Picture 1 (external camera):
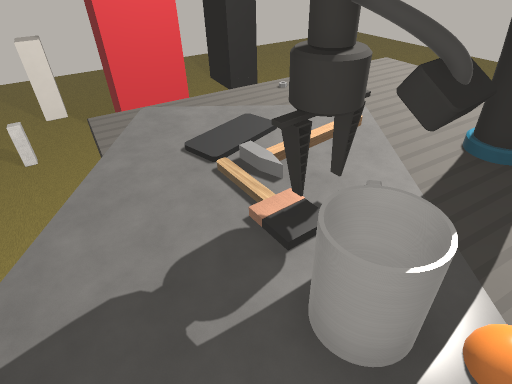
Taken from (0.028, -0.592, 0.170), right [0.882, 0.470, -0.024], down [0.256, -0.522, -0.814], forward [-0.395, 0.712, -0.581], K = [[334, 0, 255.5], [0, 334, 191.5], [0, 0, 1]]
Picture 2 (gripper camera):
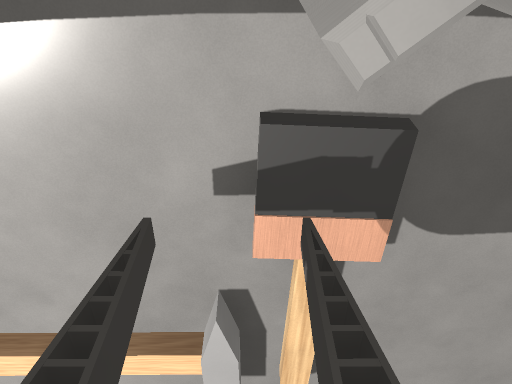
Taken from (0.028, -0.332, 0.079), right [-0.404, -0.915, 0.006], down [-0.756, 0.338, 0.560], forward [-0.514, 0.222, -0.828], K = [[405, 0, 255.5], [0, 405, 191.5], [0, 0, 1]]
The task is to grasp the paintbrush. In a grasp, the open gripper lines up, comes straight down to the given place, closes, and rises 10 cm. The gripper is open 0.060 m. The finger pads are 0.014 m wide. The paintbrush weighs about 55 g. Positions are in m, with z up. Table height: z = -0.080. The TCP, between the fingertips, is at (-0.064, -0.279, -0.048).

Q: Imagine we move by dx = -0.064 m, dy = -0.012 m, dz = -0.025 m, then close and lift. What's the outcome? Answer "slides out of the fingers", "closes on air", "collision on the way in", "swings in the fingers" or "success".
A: success

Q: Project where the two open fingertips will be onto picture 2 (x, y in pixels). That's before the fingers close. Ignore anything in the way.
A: (247, 279) and (360, 279)

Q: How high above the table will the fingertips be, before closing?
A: 0.007 m
